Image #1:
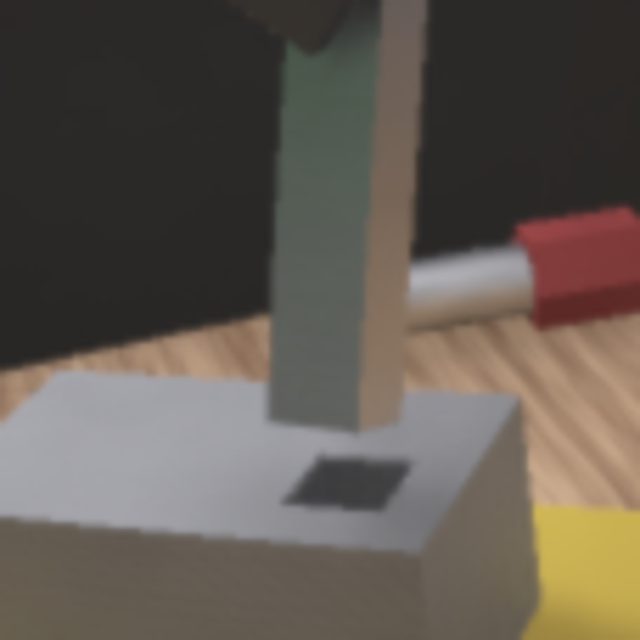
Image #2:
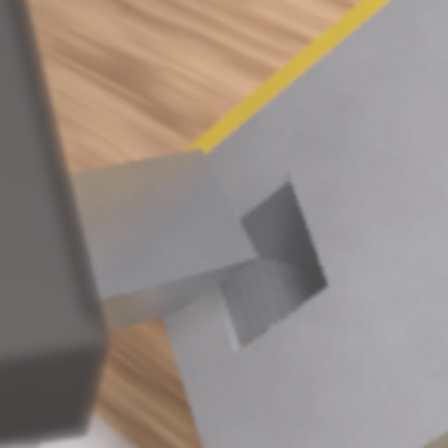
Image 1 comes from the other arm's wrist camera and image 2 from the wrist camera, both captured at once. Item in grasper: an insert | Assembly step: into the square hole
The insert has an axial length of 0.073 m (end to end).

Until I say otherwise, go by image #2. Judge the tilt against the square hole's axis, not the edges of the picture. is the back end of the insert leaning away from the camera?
no
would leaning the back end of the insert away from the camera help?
yes
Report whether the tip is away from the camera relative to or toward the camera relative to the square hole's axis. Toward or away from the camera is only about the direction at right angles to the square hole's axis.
away
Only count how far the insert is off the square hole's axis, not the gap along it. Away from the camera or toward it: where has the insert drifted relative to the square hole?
Away from it
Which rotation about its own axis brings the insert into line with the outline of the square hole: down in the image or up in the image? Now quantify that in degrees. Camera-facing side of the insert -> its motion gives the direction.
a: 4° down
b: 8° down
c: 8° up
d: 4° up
d
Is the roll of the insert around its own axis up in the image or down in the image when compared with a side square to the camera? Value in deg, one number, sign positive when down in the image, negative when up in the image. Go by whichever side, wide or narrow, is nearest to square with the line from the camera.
-18
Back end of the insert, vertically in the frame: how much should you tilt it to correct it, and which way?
16°, up
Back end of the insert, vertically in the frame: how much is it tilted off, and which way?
16°, down
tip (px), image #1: (334, 422)
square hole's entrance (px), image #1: (350, 481)
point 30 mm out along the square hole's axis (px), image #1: (320, 267)
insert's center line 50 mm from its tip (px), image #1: (356, 26)
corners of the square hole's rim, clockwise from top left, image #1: (322, 455), (414, 461), (379, 509), (284, 502)
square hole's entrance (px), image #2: (260, 263)
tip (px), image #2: (189, 231)
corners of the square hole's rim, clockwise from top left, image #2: (202, 244), (285, 179), (323, 284), (236, 347)
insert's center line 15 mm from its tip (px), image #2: (96, 253)
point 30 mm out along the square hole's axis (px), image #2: (49, 216)
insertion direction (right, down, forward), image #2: [0.80, 0.13, 0.58]
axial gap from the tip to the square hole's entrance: 9.8 mm
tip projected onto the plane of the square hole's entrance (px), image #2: (254, 246)
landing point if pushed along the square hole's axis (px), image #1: (344, 490)
